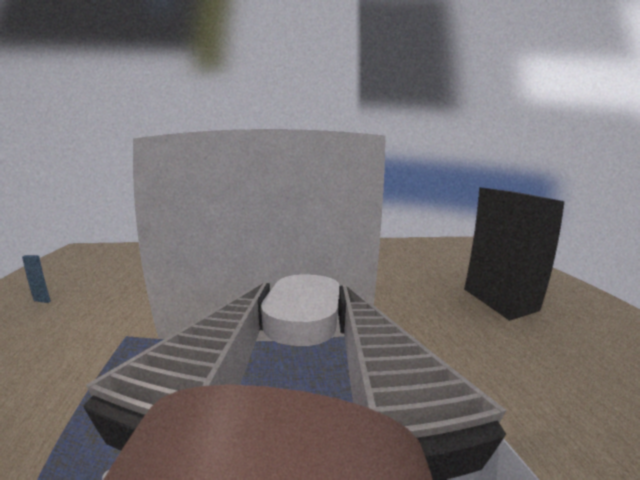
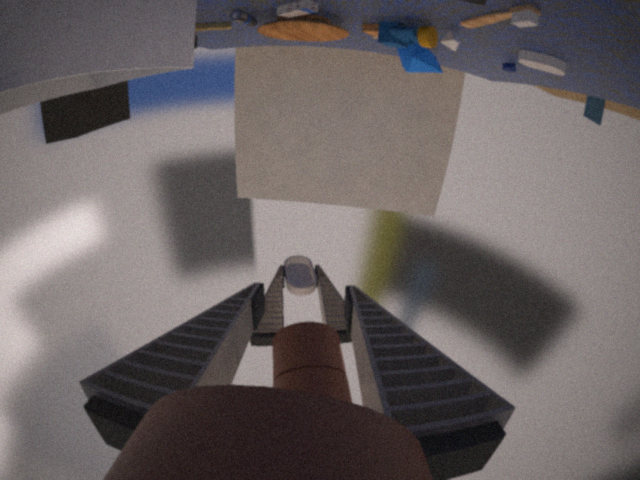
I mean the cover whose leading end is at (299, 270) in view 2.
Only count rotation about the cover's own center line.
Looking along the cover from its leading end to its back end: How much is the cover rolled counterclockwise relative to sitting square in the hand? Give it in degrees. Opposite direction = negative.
6
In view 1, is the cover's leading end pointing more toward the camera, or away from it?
away
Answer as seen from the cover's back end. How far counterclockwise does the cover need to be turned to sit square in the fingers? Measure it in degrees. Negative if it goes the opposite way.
6
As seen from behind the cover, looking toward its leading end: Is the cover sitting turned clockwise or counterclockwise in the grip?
clockwise
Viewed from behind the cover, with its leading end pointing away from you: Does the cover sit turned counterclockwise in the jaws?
no
